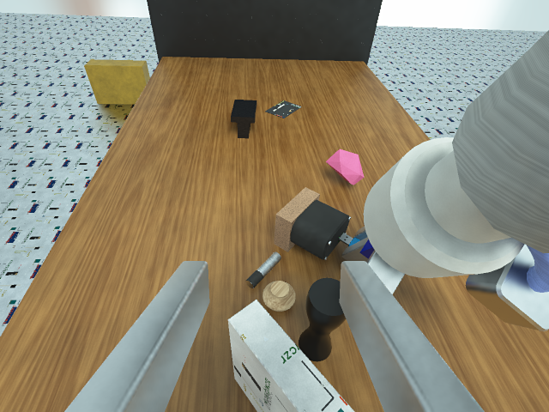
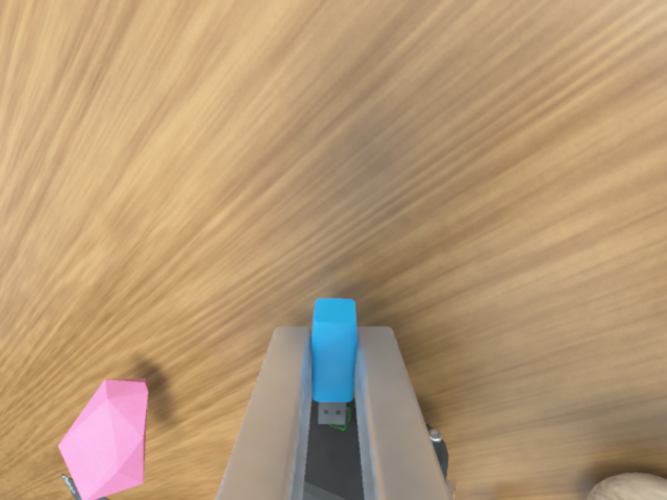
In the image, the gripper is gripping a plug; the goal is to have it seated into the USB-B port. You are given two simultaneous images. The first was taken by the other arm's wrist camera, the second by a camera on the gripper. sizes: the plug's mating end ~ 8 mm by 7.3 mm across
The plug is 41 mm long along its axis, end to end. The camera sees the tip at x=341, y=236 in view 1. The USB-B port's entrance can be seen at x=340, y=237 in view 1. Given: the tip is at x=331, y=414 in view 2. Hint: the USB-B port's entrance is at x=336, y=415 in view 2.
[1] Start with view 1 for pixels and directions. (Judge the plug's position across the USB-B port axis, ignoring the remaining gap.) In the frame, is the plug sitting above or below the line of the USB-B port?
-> Above
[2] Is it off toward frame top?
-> Yes
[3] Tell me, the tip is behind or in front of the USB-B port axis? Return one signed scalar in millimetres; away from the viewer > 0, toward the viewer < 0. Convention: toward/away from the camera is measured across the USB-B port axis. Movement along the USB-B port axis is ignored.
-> 0
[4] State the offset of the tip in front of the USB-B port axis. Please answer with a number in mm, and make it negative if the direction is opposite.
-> 0
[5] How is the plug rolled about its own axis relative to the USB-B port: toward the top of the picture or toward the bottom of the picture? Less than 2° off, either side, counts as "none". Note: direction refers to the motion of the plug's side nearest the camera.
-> down
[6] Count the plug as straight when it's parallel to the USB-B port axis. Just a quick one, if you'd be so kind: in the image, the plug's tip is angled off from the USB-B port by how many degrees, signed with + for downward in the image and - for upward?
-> -3°
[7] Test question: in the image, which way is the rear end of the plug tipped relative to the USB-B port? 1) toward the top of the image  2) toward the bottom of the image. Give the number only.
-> 2
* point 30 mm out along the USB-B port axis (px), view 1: x=366, y=251
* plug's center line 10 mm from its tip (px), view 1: x=349, y=241
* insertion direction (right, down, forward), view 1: [-0.80, -0.43, 0.41]
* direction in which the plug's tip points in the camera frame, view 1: [-0.76, -0.47, 0.46]
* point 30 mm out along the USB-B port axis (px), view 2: x=331, y=341
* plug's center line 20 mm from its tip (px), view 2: x=333, y=368
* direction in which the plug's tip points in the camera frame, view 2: [-0.02, 0.85, 0.52]
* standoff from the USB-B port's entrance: 1 mm
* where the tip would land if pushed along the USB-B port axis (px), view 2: x=331, y=415
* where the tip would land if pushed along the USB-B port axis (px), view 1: x=340, y=236
